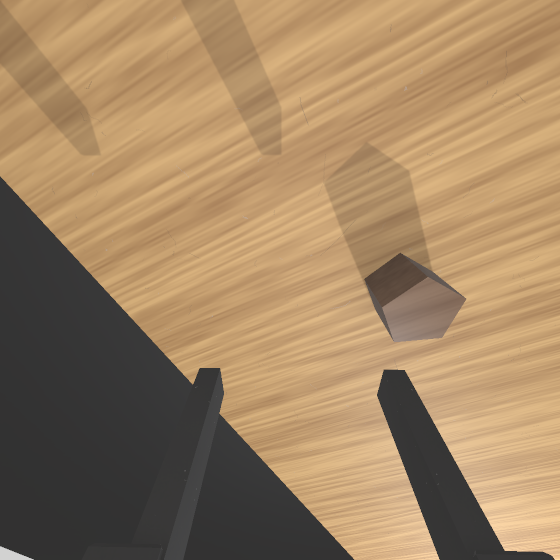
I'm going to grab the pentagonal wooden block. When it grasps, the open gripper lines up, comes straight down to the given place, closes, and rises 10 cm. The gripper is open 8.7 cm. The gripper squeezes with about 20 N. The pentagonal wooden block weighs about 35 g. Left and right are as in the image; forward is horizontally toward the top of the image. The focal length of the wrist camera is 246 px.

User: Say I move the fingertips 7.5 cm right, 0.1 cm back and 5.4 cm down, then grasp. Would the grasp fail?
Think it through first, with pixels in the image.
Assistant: Open fingertips: [338, 322] and [455, 323]
Their height above the table: 1.3 cm
Way in: clear.
The fingers overlap it by 2.4 cm from their tips.
Width at the pads: 3.3 cm
Once gripped, the pads press on it about 20° from head-on.
Weight: about 35 g
Center of mass: [408, 297], 2.0 cm horizontally from the middle of where it's gripped
The pads can hold that.
Answer: No

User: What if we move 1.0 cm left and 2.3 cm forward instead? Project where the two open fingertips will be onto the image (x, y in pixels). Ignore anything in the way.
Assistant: [198, 347] and [368, 349]
